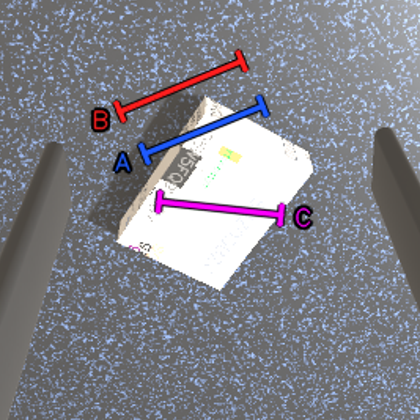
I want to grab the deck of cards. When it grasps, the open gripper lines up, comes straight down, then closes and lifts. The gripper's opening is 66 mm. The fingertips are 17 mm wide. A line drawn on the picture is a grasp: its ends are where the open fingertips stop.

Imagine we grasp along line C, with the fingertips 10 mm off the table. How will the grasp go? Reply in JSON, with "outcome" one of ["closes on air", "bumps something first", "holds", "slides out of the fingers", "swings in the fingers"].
{"outcome": "bumps something first"}
